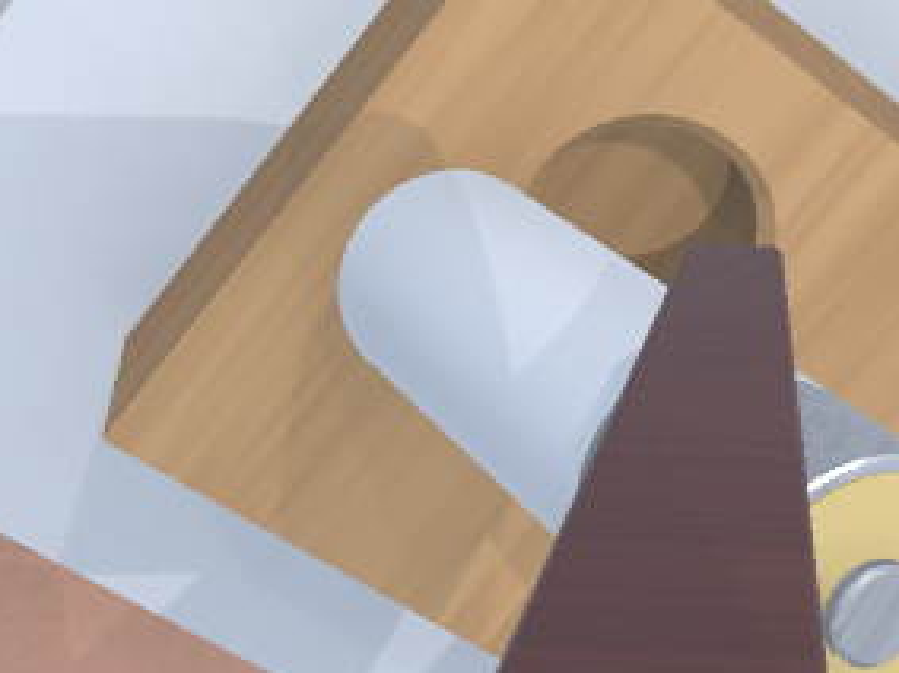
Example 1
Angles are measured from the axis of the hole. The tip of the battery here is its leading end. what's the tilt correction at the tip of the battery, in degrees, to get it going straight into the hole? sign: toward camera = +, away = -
+3°
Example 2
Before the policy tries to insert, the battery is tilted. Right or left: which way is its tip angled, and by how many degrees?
Left, 21 degrees
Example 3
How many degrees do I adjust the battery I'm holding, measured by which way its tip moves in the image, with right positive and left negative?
21°
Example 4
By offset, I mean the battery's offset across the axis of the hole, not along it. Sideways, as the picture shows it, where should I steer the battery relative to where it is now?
Further right
